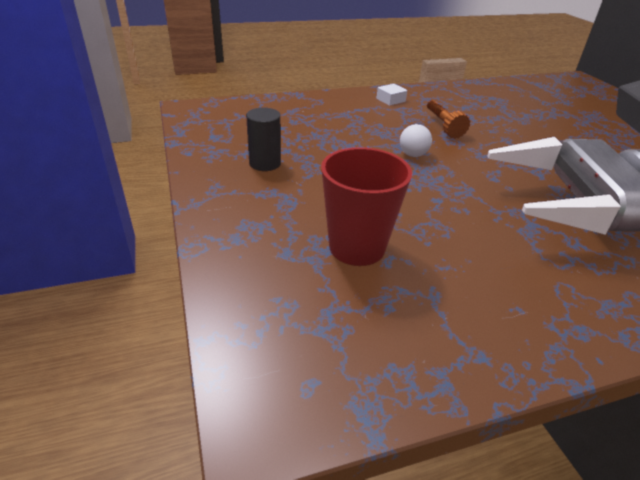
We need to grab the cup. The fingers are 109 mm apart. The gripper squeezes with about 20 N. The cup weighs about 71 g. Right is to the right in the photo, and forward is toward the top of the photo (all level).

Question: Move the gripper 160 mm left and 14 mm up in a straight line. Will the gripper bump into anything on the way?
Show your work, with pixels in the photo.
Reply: Path of the gripper's tip: [504, 179] to [361, 162]
Height above the table: 45 mm to 58 mm
After 133 mm, a finger hits the cup at [396, 193].
Answer: Yes.
